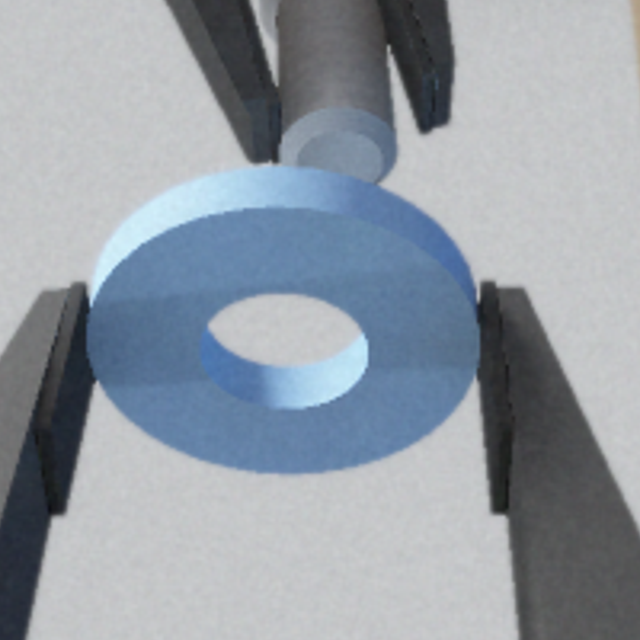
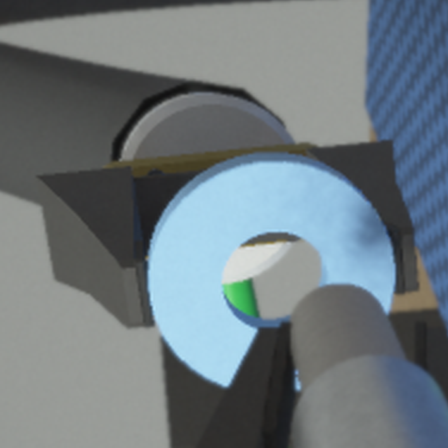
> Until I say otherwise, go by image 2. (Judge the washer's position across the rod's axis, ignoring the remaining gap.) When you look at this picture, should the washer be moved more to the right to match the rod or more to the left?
right

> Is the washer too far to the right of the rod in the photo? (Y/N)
N

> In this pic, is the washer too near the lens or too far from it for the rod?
Too far

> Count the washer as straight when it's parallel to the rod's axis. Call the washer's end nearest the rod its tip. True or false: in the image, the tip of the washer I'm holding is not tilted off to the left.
True

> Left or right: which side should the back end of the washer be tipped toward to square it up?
Right

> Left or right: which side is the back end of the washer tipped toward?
Left
